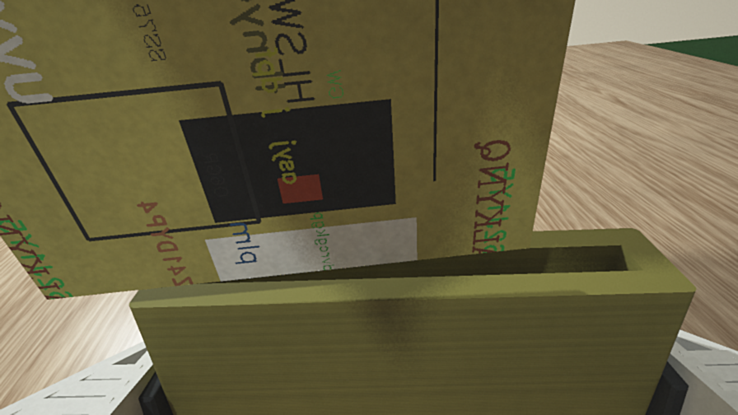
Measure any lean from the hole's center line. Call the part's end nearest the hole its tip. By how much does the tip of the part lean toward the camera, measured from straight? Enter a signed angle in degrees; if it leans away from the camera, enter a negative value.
-7°

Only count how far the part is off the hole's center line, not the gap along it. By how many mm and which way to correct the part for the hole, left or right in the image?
15.6 mm right

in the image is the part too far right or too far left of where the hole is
too far left

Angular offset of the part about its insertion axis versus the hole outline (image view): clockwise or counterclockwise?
counterclockwise

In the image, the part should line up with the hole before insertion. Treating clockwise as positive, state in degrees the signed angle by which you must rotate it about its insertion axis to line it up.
+4°

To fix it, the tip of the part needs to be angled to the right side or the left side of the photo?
It needs to be angled to the left side.

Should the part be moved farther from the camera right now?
Yes

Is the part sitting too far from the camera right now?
No

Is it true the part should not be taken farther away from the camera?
No
